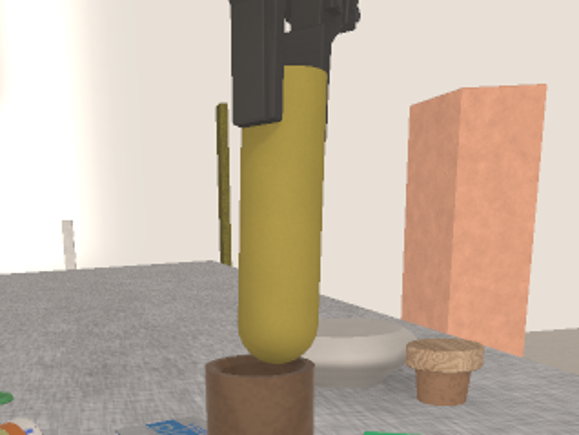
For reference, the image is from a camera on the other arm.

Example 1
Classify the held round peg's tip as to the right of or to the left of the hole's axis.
right
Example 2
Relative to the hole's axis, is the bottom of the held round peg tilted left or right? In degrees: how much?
2 deg left
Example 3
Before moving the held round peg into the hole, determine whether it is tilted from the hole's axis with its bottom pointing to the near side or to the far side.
near side
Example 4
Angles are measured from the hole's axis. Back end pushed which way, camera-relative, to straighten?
Toward the camera.
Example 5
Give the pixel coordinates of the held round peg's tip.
(276, 362)
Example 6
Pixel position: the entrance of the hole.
(258, 365)
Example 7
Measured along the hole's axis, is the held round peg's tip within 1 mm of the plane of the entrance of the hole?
yes
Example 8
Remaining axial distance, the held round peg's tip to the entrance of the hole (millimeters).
0.4 mm
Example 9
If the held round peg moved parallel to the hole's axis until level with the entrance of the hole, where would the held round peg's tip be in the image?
(276, 364)
